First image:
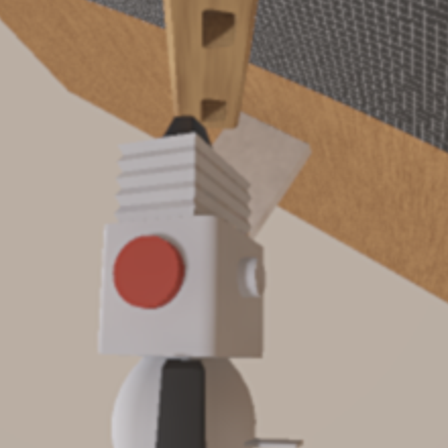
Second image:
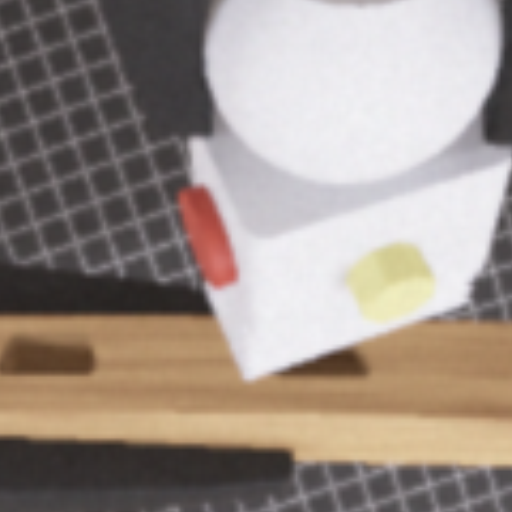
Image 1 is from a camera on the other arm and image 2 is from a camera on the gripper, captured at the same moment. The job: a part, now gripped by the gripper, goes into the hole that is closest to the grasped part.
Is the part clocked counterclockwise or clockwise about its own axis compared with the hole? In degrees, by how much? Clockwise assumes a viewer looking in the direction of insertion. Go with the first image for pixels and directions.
23° counterclockwise
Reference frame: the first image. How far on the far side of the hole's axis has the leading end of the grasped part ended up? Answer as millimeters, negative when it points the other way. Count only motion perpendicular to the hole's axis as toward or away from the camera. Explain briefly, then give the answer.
The first image: tip at [191, 123], hole at [219, 30]
The second image: tip at [334, 324], hole at [317, 355]
Let g be the gap along the axis, d the offset away from the first image's camera, and s the offset to the right in the first image
s ≈ -6.0 mm
In the first image it looks 19.6 mm out along the axis: 0.85 g + 0.53 d + 0.01 s = 19.6
In the second image it looks 2.1 mm across the axis (right is positive): 1.0 d - 0.05 s = 2.1
Solving: g = 22.0 mm, d = 1.8 mm
So: 1.8
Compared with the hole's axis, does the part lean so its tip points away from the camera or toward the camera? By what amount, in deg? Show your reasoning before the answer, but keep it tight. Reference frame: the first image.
If it were straight, the part would be seen about 67° from end-on
It's seen about 67° from end-on
Its tail end leans 67 - 67 = 0°
So: 0°
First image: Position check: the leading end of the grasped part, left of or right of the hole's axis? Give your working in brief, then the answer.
Tip at [191, 123], hole at [219, 30]
Gap along the axis ≈ 22.2 mm
Pushed straight in, it lands at [192, 34]
Its miss has a component of 26.7 px left
Scale that way ≈ 4.44 px/mm
Offset = 26.7 / 4.44 = 6.0 mm
So: left
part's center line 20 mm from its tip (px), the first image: [189, 215]
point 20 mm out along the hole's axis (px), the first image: [220, 110]
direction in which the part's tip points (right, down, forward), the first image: [0.03, -0.95, 0.30]
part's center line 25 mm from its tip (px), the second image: [340, 232]
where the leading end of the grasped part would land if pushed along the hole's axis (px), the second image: [329, 389]
